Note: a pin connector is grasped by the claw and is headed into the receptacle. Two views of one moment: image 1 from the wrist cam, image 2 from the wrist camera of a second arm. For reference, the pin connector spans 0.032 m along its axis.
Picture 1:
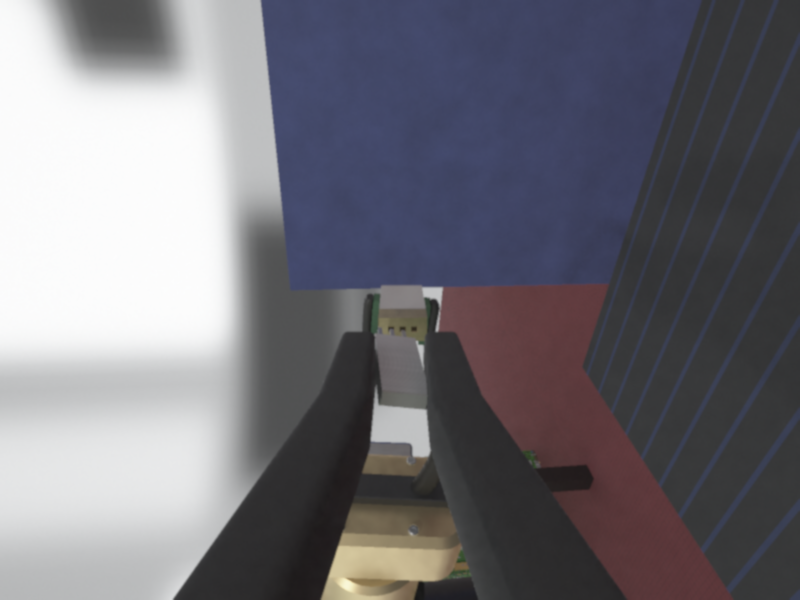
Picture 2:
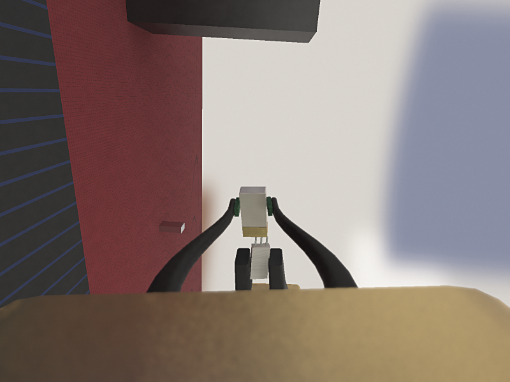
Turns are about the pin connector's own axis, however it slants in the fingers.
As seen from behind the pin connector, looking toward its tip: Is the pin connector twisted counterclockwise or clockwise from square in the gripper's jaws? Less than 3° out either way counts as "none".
clockwise

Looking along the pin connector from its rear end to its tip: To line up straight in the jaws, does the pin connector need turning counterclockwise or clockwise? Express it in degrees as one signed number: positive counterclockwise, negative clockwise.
12
